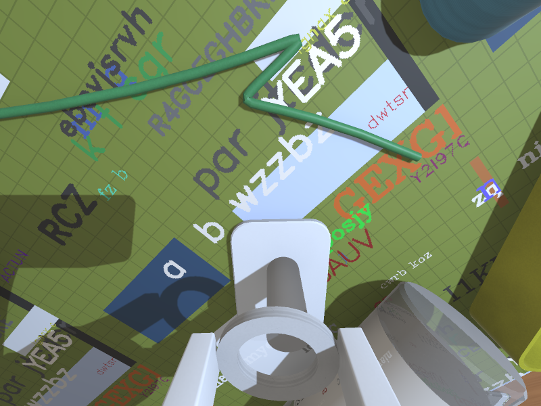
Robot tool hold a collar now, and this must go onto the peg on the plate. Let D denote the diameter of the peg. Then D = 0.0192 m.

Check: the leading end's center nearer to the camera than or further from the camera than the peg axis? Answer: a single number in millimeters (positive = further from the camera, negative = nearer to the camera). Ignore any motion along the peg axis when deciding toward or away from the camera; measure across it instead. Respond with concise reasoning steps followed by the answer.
Leading end at [277, 350], peg at [288, 336]
Gap along the axis ≈ 9.9 mm
Pushed straight on, it lands at [276, 328]
Its miss has a component of 9.1 px nearer to the camera
Scale that way ≈ 1.73 px/mm
Offset = 9.1 / 1.73 = 5.3 mm
So: -5.3
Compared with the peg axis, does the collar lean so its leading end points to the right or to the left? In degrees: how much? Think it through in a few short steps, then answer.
Leading end at [277, 350]
10 mm back along its center line: [276, 378]
If it were straight, that would be at [278, 378]
The difference has a component of 1.9 px to the left
At about 2.93 px/mm, that's 1.9 / 2.93 = 0.6 mm
Its tail end leans asin(0.6 / 10) = 3° that way, so its leading end points to the right
So: Right, 3 degrees
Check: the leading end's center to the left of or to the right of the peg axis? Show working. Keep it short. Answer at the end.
Leading end at [277, 350], peg at [288, 336]
Gap along the axis ≈ 9.9 mm
Pushed straight on, it lands at [276, 328]
Its miss has a component of 11.7 px to the left
Scale that way ≈ 2.37 px/mm
Offset = 11.7 / 2.37 = 4.9 mm
So: Left
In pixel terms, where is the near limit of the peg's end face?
[288, 319]
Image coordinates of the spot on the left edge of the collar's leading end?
[220, 350]
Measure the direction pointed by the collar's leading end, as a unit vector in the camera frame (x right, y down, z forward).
[0.06, -0.38, 0.92]
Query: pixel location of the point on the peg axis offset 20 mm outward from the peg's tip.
[293, 387]
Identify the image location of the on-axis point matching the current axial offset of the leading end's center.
[291, 359]
